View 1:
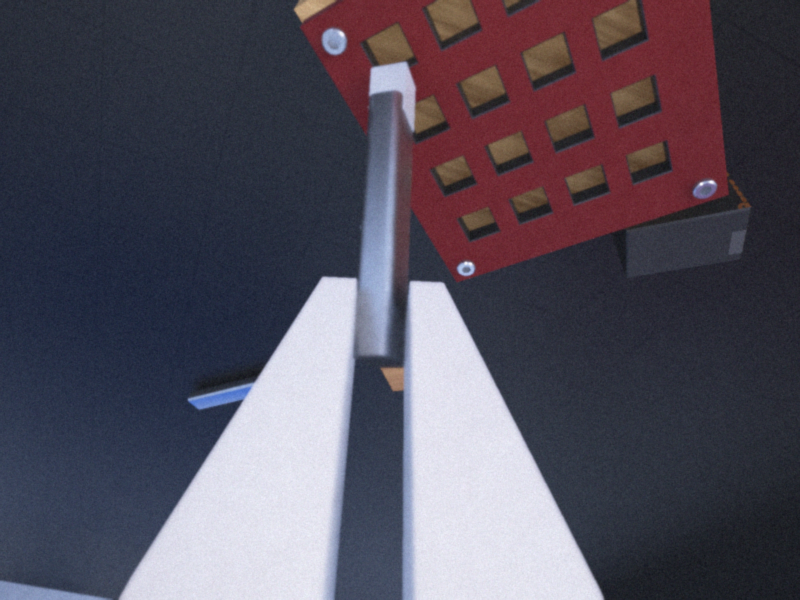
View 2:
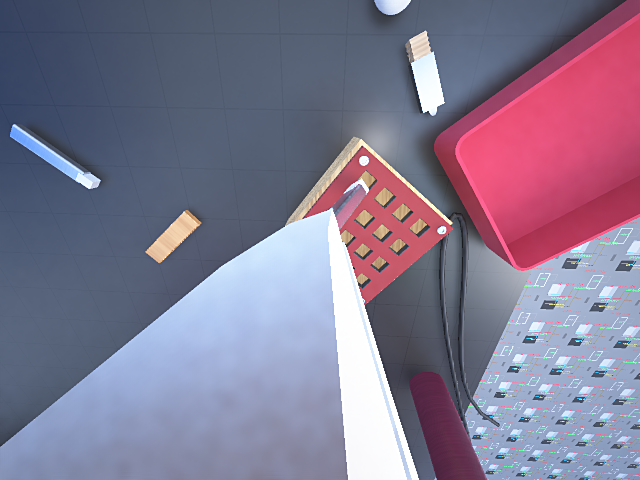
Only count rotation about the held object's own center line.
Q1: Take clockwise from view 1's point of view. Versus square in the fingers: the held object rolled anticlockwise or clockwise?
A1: Anticlockwise
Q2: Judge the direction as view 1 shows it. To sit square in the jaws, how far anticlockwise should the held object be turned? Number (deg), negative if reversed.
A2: -18
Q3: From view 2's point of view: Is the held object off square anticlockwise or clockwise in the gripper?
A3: Anticlockwise
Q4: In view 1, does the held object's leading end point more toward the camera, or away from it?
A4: Away
